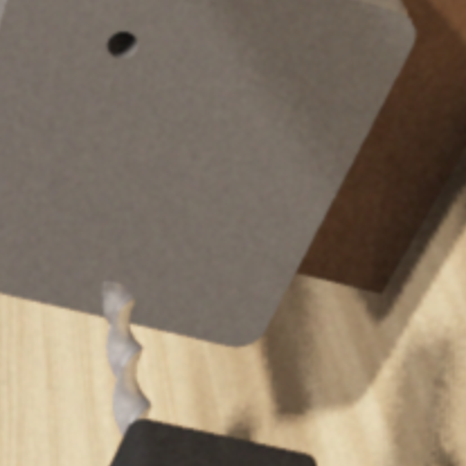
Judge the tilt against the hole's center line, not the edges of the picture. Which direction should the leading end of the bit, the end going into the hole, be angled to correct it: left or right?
right
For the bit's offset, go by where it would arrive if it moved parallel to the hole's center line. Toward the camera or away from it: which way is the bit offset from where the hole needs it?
Away
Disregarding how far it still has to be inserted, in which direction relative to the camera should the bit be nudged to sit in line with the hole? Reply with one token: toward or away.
toward
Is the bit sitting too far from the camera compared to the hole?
Yes
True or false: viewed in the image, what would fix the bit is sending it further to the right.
True
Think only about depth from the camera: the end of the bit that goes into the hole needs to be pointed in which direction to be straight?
Toward the camera
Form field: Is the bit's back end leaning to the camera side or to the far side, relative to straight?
The back end leans 6° to the camera side.
